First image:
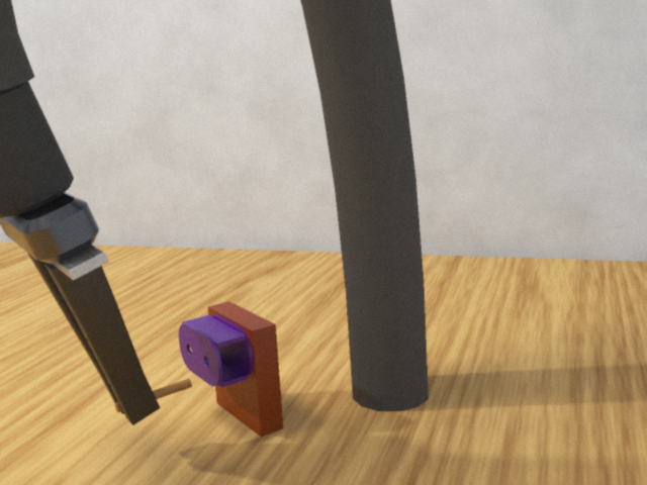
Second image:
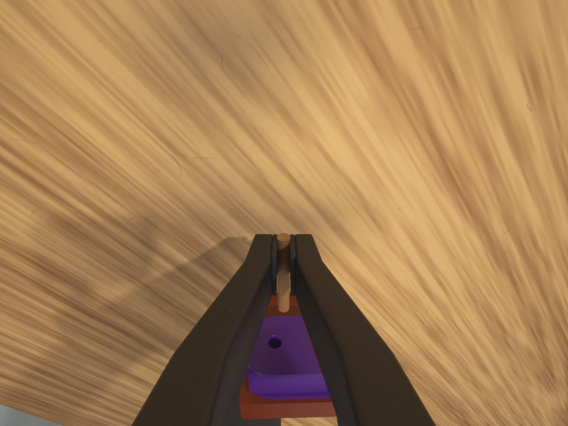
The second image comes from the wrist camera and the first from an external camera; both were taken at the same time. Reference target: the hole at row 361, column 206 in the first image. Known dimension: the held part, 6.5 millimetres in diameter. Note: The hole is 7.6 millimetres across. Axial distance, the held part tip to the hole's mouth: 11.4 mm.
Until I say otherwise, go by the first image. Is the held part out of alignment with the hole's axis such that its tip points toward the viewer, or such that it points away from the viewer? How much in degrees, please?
Toward, 1°
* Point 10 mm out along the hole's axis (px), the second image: [274, 331]
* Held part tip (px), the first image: [189, 382]
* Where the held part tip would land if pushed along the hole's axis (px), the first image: [205, 378]
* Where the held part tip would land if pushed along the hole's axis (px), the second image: [283, 320]
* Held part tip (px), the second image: [283, 307]
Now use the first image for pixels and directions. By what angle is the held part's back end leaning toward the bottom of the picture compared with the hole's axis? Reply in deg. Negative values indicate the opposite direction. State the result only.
2
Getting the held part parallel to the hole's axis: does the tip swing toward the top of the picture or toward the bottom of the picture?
Down
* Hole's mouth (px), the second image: [274, 341]
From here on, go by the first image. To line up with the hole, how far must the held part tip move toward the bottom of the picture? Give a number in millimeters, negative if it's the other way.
-11
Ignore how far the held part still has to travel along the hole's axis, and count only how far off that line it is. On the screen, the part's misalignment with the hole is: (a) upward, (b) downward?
(b) downward
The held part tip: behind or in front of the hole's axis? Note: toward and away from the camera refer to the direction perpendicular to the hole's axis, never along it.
Behind
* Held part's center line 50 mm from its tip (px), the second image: [283, 239]
